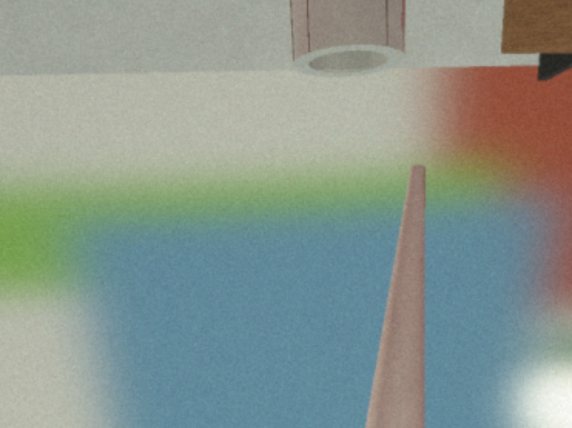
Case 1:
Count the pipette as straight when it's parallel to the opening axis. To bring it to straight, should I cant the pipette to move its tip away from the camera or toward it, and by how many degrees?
Tip toward the camera, 9°

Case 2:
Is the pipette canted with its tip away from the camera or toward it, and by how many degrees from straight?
Tip away from the camera, 9°

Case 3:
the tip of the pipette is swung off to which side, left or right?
right

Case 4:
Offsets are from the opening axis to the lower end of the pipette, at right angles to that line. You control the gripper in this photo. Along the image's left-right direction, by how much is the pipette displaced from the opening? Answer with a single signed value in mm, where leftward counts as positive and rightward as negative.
-10.6 mm
